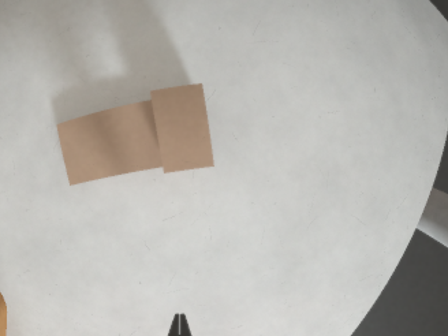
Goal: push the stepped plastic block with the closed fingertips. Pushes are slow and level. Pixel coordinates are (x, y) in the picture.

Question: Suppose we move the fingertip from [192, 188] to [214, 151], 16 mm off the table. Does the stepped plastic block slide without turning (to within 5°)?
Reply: No
